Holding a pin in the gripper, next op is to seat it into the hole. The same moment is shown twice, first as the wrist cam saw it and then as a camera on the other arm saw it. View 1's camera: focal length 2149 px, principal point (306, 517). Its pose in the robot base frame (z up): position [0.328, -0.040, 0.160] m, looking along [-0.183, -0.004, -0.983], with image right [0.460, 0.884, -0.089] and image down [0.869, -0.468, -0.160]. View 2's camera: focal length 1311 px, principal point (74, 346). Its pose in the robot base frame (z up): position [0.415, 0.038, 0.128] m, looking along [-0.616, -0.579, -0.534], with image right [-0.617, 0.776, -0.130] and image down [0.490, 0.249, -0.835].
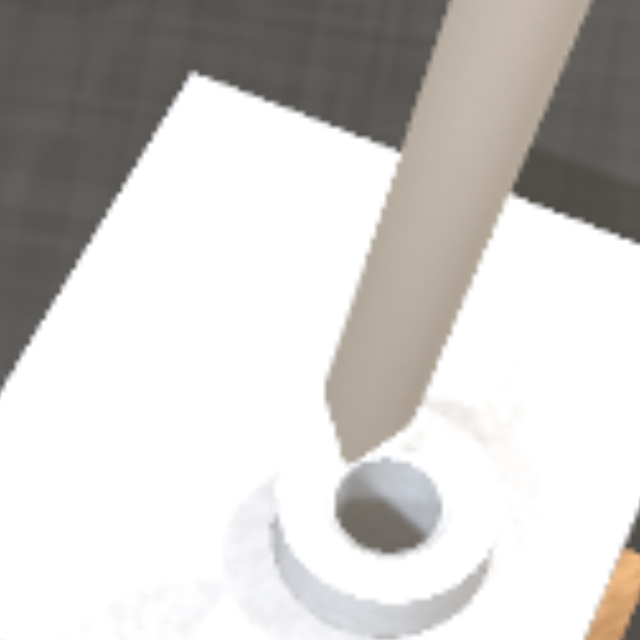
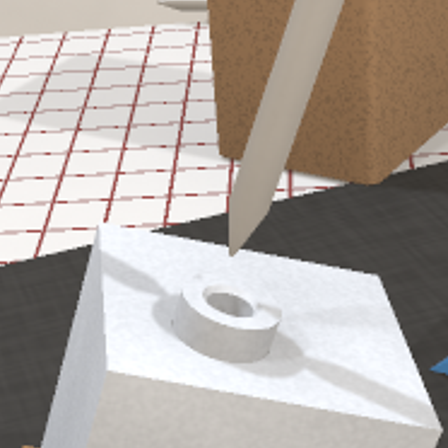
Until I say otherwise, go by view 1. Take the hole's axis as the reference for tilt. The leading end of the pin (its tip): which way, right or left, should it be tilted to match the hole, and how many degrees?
Right, 6°
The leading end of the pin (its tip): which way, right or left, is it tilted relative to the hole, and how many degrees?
Left, 6°
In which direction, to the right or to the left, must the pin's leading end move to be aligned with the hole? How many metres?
Right, 0.0023 m
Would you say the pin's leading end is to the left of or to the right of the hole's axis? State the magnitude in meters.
Left, 0.0023 m
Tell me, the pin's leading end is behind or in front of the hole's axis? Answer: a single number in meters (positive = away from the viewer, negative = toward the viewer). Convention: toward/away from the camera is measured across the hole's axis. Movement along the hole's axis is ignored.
-0.0006
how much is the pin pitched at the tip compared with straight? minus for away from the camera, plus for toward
-2°
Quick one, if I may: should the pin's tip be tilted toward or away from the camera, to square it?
Toward
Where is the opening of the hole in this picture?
(388, 499)
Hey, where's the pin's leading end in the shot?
(348, 458)
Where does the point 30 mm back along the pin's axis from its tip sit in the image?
(479, 107)
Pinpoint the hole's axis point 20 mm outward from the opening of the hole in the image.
(428, 284)
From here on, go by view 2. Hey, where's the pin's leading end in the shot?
(231, 254)
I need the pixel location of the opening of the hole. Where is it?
(231, 300)
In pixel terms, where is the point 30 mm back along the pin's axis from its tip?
(316, 10)
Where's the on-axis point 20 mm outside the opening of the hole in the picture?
(284, 140)
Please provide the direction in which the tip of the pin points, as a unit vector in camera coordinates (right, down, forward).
[-0.21, 0.76, 0.61]
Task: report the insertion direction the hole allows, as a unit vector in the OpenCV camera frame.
[-0.22, 0.82, 0.52]
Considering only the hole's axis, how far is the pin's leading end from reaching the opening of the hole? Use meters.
0.0046 m
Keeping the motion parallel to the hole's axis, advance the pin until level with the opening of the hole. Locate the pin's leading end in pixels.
(220, 289)
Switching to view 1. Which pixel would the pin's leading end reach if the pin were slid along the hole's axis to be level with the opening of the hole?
(342, 501)
